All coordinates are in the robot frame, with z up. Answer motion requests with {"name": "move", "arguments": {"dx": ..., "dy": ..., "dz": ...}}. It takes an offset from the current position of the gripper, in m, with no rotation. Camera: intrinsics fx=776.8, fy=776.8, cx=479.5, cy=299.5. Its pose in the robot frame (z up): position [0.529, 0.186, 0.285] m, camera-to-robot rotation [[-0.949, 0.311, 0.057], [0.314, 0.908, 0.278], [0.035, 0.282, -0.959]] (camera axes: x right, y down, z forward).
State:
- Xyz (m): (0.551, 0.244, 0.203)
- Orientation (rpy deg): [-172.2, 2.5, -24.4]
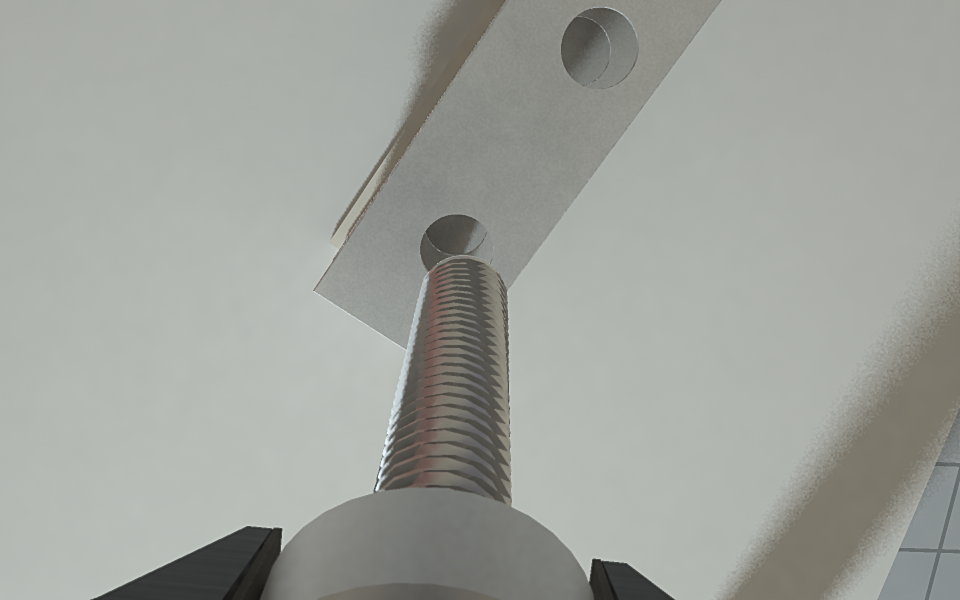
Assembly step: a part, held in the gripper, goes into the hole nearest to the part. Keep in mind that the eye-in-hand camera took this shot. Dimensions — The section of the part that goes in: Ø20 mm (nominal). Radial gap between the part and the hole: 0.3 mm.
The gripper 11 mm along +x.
{"name": "move", "arguments": {"dx": 0.011, "dy": 0.000, "dz": 0.000}}

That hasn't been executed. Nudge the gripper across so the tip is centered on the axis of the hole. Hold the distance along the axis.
{"name": "move", "arguments": {"dx": 0.001, "dy": -0.001, "dz": 0.000}}
